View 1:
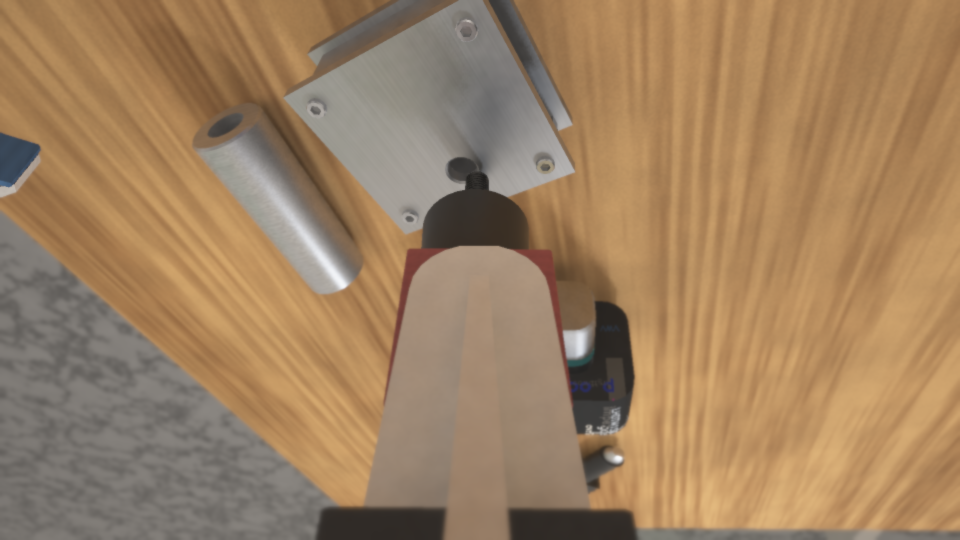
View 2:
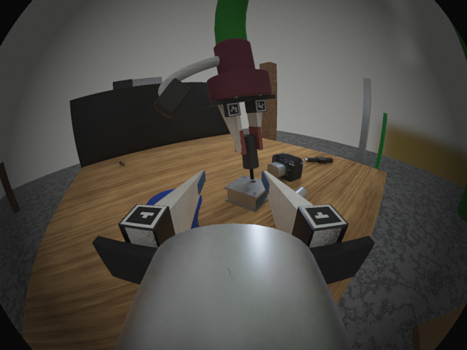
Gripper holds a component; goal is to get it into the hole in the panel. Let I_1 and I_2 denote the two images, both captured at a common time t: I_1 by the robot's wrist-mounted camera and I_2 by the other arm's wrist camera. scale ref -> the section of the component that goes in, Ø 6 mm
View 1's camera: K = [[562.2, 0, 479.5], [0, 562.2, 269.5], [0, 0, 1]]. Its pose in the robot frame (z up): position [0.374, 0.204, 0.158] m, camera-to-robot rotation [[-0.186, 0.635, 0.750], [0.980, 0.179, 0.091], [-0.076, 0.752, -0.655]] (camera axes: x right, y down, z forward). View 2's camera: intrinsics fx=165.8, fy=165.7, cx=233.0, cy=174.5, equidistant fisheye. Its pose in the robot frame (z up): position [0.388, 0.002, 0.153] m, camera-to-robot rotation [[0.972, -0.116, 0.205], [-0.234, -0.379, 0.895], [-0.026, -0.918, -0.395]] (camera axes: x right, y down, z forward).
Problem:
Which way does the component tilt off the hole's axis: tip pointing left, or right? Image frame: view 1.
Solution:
left
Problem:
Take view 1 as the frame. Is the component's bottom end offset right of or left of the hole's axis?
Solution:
right
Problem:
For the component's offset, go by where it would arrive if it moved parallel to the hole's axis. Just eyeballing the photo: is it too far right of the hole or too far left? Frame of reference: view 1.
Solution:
It's too far right.
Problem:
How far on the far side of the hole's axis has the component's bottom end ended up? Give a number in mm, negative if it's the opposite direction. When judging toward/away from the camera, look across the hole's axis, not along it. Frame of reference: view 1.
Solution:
0.4
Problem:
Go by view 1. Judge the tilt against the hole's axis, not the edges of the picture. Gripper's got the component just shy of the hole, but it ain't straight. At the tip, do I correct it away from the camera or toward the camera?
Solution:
Toward
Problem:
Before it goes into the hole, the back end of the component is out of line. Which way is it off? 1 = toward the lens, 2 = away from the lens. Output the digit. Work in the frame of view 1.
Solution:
1
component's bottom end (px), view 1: (477, 180)
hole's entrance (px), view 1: (462, 170)
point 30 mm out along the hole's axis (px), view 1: (448, 259)
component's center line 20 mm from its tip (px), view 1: (475, 232)
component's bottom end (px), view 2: (252, 178)
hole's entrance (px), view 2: (253, 181)
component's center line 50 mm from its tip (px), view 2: (248, 146)
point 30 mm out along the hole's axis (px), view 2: (253, 162)
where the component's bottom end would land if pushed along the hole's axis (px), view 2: (252, 180)
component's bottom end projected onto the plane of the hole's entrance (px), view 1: (478, 174)
